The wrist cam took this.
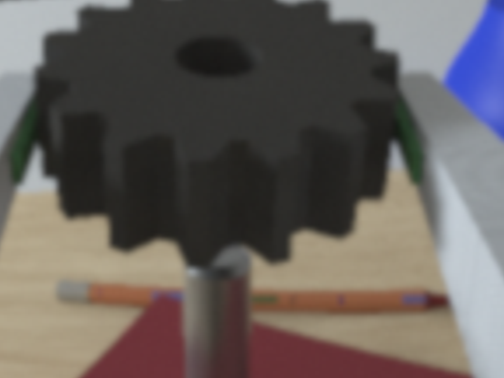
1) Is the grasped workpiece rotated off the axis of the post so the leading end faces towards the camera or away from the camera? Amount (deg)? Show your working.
Leading end at [215, 155]
20 mm back along its center line: [218, 56]
If it were straight, that would be at [215, 50]
The difference has a component of 5.0 px towards the camera
At about 2.25 px/mm, that's 5.0 / 2.25 = 2.2 mm
Its back end leans asin(2.2 / 20) = 6° that way, so its leading end points away from the camera
Final answer: Away, 6°
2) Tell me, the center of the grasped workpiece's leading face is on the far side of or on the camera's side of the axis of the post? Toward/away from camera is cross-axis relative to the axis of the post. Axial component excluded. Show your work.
Leading end at [215, 155], post at [217, 252]
Gap along the axis ≈ 27.1 mm
Pushed straight on, it lands at [215, 280]
Its miss has a component of 27.5 px towards the camera
Scale that way ≈ 2.92 px/mm
Offset = 27.5 / 2.92 = 9.4 mm
Final answer: Camera's side
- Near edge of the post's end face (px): [217, 266]
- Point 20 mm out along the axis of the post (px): [217, 165]
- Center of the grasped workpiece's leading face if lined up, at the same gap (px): [217, 131]
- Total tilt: 6°
